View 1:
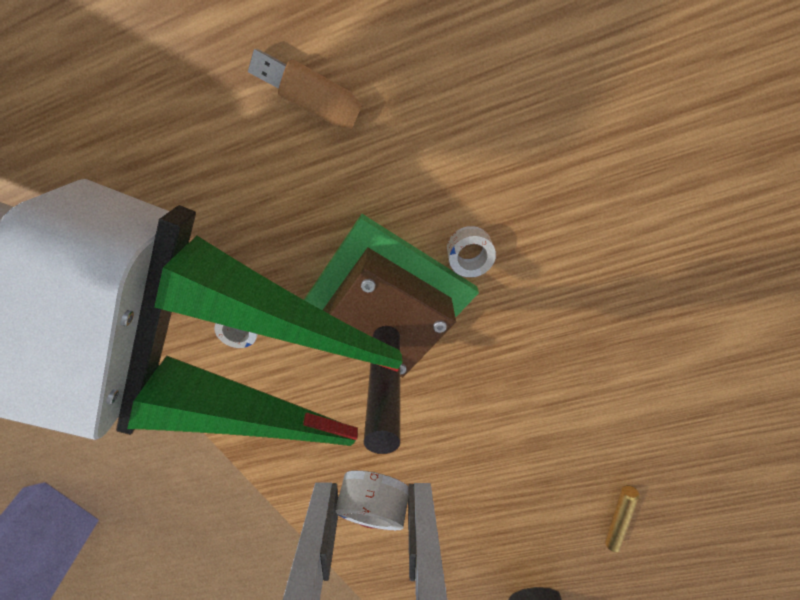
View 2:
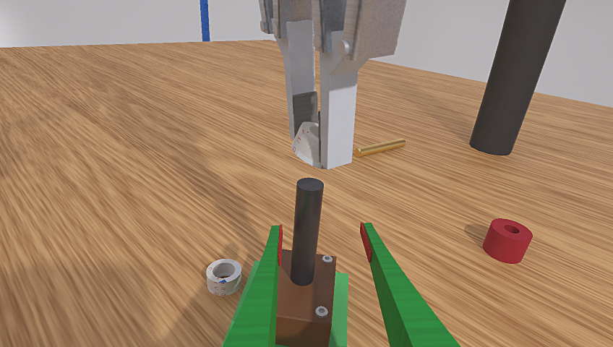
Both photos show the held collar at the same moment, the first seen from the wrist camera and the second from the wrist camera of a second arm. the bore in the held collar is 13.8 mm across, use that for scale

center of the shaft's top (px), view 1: (381, 442)
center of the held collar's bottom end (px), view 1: (377, 481)
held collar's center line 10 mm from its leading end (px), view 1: (369, 516)
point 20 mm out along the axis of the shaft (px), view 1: (379, 497)
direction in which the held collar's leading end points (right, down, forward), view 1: [0.20, -0.77, 0.61]
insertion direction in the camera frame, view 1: [0.00, -0.56, 0.83]
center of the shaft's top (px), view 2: (310, 184)
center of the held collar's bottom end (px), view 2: (312, 155)
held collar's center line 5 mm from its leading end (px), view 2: (317, 146)
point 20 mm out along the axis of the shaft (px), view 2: (313, 144)
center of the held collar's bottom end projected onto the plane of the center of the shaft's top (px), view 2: (310, 185)
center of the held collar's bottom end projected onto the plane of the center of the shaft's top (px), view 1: (379, 441)
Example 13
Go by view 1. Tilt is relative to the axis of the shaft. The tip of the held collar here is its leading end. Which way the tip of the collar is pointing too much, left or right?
It points too much to the right.
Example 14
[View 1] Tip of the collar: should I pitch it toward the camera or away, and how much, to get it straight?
Away, 18.1°
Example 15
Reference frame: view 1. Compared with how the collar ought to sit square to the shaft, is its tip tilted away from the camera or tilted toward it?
Toward it
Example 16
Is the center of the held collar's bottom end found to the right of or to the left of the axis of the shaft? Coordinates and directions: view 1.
left
